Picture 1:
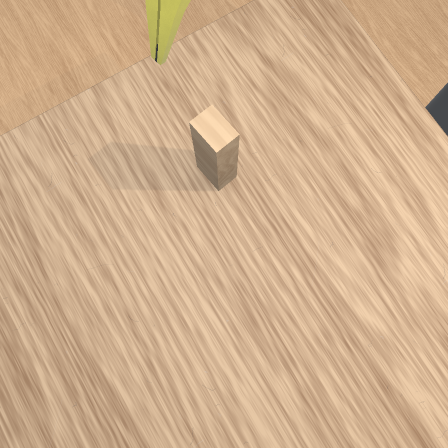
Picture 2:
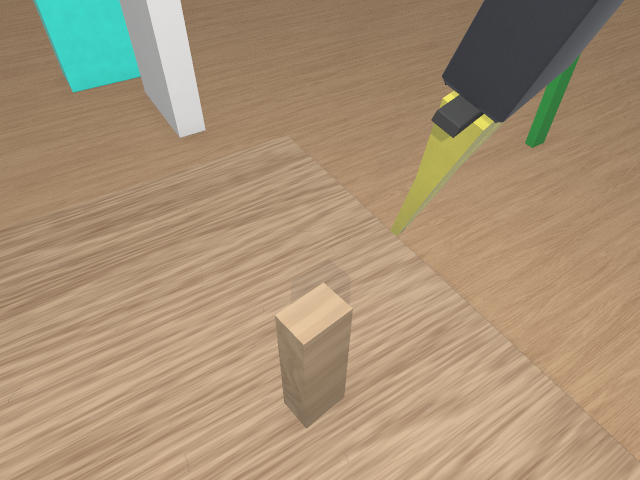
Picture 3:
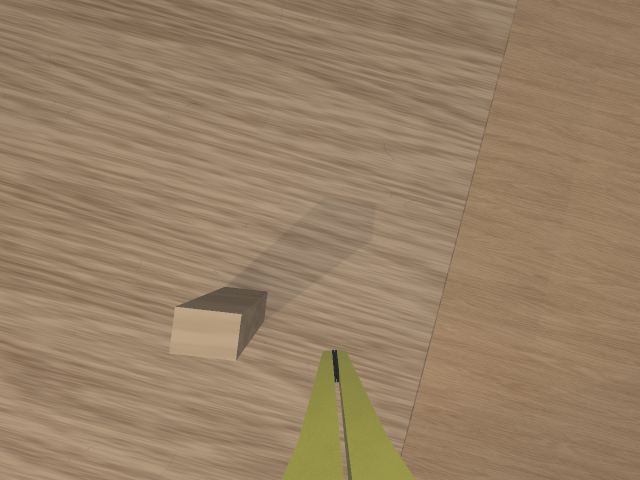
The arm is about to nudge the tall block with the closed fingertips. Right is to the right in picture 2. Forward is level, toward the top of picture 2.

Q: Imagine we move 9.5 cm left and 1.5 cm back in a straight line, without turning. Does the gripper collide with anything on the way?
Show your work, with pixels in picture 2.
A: Path of the gripper's tip: (398, 229) to (249, 246)
Height above the table: 13.6 cm to 13.6 cm
Nothing is in the way.
Answer: No.
